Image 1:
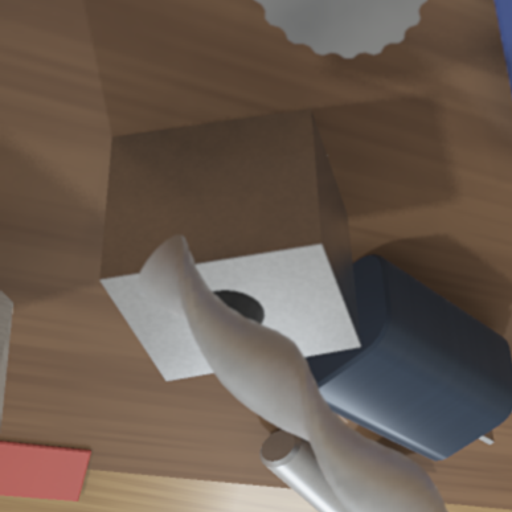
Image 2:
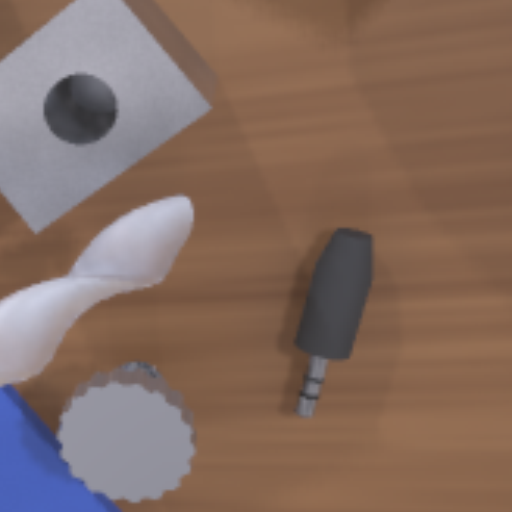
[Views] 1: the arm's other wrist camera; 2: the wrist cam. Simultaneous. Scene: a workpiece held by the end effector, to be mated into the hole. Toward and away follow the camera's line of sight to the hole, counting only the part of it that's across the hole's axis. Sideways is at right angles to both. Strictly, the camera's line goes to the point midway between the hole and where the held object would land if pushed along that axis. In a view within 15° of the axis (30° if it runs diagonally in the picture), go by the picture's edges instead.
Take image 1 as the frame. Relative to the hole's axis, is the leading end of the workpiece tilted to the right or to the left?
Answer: left
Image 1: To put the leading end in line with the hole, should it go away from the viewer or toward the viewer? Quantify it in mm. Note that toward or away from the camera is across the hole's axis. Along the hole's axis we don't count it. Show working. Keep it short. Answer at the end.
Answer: Leading end at (160, 264), hole at (228, 313)
Gap along the axis ≈ 9.8 mm
Pushed straight in, it lands at (162, 219)
Its miss has a component of 88.7 px toward the viewer
Scale that way ≈ 4.31 px/mm
Offset = 88.7 / 4.31 = 20.6 mm
So: 20.6 mm away
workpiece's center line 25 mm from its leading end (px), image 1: (262, 367)
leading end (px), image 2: (176, 223)
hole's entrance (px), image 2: (80, 109)
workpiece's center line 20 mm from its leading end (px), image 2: (96, 281)
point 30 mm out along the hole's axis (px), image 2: (52, 144)
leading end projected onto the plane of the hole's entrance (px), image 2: (179, 208)
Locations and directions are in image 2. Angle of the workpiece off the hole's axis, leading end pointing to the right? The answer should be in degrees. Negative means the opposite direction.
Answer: 29
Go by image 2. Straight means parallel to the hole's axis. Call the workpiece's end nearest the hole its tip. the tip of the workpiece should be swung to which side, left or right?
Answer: left
